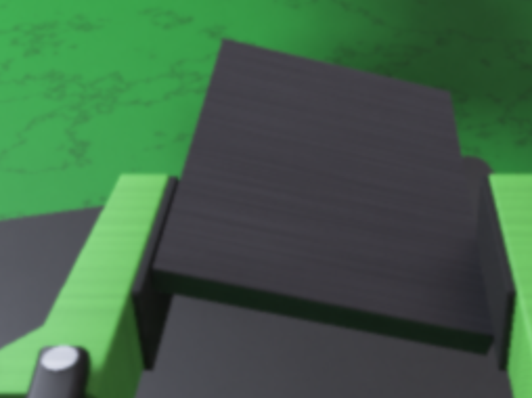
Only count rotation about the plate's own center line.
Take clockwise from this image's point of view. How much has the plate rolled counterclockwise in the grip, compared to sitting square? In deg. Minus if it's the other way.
-15
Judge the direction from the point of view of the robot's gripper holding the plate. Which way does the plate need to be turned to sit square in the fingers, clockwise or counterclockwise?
counterclockwise
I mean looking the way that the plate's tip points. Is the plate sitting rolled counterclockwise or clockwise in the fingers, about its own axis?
clockwise
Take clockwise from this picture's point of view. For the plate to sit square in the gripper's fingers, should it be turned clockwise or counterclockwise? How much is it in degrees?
15 degrees counterclockwise
